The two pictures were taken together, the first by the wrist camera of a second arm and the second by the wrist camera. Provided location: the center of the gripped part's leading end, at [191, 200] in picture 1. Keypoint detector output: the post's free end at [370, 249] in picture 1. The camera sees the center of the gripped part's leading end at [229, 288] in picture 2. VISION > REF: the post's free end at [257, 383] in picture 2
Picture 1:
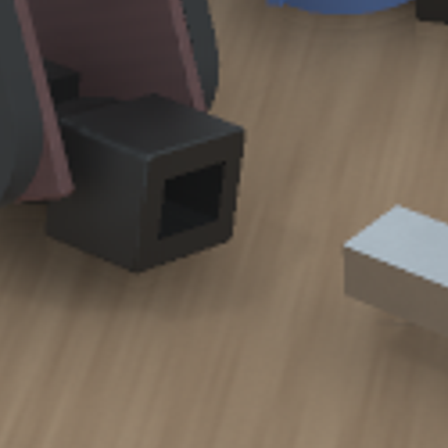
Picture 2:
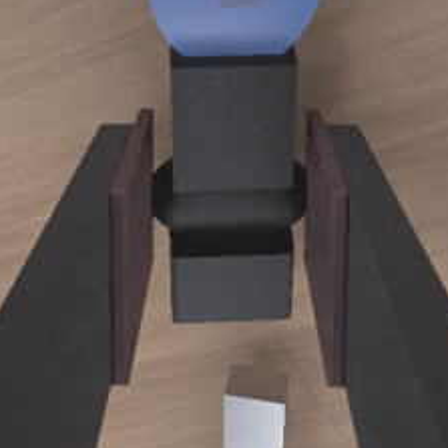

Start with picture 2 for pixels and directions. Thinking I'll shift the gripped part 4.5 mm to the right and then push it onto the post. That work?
No. Turn the gripped part 15 degrees clockwise, as seen from its back end. Then make that move, and slide it straight on.

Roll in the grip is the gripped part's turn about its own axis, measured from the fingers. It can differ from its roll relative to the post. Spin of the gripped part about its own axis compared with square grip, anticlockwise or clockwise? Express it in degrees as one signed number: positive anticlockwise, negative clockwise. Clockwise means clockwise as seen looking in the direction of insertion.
4

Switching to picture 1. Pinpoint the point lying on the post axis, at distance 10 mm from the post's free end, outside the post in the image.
[295, 219]

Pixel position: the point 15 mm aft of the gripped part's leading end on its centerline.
[86, 157]

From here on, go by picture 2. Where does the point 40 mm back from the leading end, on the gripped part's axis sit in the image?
[231, 57]

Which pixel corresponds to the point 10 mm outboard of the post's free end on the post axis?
[259, 338]

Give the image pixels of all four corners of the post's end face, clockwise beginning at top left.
[231, 363], [290, 373], [284, 404], [224, 394]

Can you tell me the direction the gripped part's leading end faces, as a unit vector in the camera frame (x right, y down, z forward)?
[0.00, 0.85, 0.53]

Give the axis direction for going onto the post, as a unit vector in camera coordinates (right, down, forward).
[0.00, 0.85, 0.53]

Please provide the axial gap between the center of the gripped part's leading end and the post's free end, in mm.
20.4 mm

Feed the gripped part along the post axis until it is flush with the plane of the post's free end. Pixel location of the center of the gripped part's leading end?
[228, 383]

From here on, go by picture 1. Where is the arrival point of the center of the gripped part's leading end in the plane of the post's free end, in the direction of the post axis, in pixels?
[344, 262]

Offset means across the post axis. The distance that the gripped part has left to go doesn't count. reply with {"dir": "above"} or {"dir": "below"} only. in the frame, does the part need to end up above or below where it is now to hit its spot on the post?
{"dir": "above"}

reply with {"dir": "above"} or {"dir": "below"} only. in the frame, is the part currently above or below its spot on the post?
{"dir": "below"}
